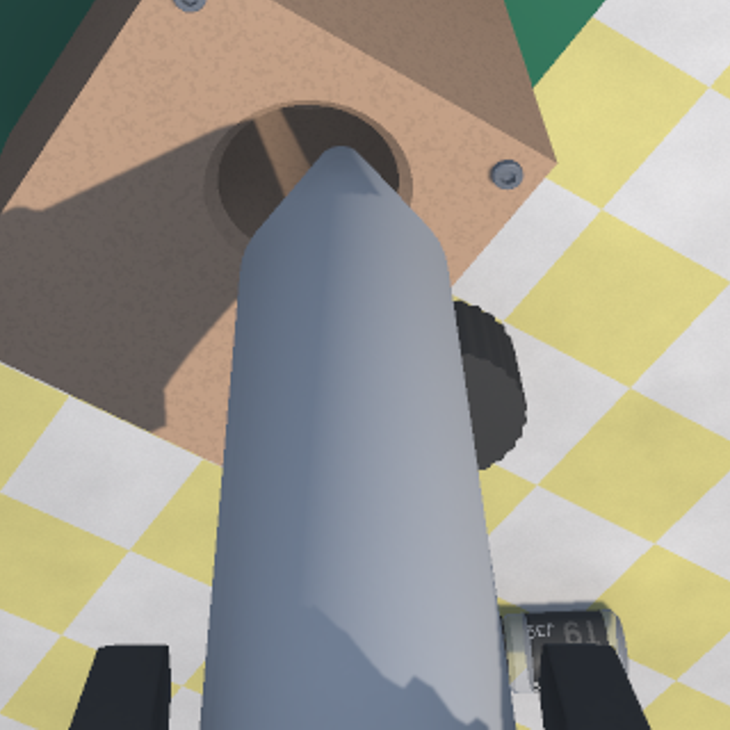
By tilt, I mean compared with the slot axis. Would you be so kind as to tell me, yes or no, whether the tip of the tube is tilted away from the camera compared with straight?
No

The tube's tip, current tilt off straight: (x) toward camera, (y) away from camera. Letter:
x

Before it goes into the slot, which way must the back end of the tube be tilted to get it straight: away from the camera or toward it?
The back end must be tilted 2° toward the camera.

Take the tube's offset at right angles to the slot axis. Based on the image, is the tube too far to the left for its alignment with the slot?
No

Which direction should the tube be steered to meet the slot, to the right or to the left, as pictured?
It should be steered to the left.

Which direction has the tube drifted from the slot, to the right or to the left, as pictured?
It has drifted to the right.

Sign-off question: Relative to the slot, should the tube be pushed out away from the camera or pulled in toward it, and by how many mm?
Out away from the camera, 5.5 mm

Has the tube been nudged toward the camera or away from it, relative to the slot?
Toward it
